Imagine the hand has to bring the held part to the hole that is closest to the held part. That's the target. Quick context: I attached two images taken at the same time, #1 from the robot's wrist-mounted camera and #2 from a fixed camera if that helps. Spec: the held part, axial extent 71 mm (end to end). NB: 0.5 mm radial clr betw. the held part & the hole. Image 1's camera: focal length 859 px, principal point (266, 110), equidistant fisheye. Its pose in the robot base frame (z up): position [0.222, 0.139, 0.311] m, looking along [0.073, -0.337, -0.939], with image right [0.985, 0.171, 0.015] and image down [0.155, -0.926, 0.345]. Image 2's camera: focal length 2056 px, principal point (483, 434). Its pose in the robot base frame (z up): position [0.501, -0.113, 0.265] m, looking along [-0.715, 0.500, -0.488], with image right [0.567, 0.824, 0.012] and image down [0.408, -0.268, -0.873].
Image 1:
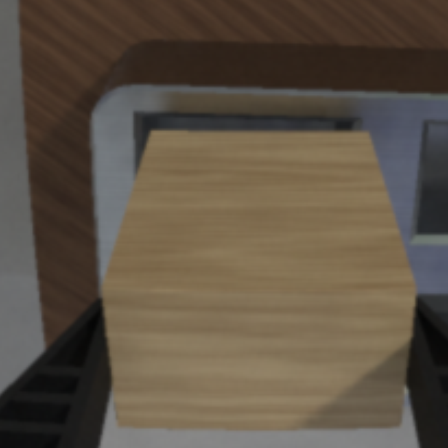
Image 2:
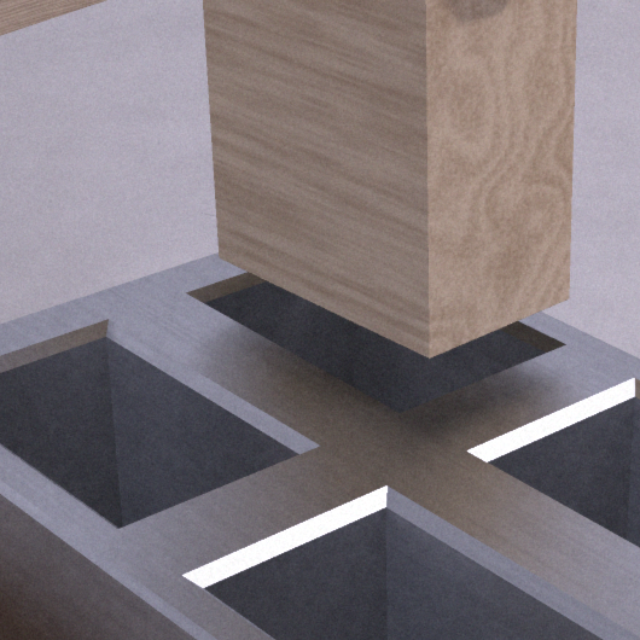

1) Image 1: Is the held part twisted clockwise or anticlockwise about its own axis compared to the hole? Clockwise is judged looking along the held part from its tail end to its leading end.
anticlockwise

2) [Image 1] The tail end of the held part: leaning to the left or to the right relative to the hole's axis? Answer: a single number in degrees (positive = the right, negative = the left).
-1

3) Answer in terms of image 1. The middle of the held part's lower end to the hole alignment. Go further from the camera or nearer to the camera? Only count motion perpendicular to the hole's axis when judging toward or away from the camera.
further

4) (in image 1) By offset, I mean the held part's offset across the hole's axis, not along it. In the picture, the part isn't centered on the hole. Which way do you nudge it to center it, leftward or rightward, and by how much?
Leftward, 3.4 mm

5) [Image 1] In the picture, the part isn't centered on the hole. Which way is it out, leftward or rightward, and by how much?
Rightward, 3.4 mm
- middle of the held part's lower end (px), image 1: (259, 189)
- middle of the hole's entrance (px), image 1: (246, 180)
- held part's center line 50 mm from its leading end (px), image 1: (259, 299)
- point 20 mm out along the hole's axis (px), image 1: (245, 216)
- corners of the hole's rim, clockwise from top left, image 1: (141, 118), (354, 124), (345, 237), (143, 231)
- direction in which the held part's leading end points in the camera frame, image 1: [-0.01, -0.35, 0.94]
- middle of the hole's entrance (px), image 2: (371, 318)
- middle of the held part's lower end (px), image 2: (390, 279)
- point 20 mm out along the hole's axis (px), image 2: (370, 207)
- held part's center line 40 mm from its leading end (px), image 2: (386, 44)
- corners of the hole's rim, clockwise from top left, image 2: (201, 293), (346, 243), (550, 344), (401, 404)
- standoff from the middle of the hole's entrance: 8.0 mm
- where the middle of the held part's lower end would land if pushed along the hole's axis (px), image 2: (391, 322)
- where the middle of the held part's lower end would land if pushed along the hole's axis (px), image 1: (259, 175)

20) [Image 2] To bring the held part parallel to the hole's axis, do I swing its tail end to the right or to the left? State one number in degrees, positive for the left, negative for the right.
0
